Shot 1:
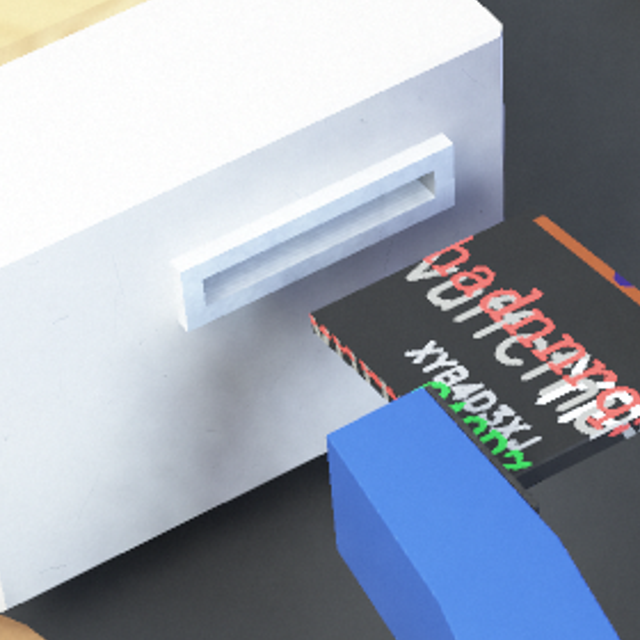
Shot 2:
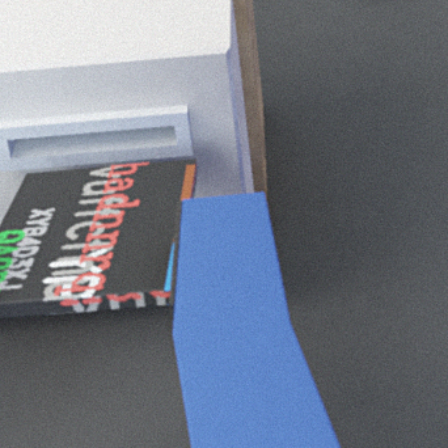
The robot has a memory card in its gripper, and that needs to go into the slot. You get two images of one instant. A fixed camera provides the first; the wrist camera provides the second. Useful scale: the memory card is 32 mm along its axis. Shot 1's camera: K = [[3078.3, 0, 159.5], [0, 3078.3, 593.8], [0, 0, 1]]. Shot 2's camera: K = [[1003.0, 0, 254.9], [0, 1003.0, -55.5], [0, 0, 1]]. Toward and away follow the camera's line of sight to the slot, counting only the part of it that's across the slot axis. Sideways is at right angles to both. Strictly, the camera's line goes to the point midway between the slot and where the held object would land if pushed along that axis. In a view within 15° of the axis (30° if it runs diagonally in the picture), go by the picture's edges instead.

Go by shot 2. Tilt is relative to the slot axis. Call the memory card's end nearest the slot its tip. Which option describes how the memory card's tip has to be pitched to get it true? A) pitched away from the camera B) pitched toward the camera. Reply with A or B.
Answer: B
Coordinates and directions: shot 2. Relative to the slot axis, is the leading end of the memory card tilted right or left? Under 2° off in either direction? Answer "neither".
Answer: Right
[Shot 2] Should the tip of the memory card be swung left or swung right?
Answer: It should be swung left.
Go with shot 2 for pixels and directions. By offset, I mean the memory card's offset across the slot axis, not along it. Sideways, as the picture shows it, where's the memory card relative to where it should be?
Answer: Too far right
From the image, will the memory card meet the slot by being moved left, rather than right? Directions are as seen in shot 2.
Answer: Yes
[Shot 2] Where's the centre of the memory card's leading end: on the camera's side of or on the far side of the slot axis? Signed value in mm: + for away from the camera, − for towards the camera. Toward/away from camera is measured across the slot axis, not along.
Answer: -3.4
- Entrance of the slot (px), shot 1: (320, 237)
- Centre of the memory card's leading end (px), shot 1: (423, 267)
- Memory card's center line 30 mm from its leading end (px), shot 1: (604, 423)
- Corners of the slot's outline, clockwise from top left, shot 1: (202, 279), (434, 170), (435, 197), (205, 306)
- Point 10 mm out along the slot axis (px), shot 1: (377, 299)
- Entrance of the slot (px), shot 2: (92, 142)
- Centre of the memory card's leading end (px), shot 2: (112, 172)
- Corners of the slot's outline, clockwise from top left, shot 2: (6, 139), (174, 125), (177, 144), (10, 159)
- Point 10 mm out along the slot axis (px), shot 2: (83, 183)
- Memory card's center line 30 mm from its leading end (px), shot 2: (71, 295)
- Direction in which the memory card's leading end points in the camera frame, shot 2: [0.01, -0.24, 0.97]
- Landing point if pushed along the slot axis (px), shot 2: (120, 128)
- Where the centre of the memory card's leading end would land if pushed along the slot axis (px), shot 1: (361, 201)
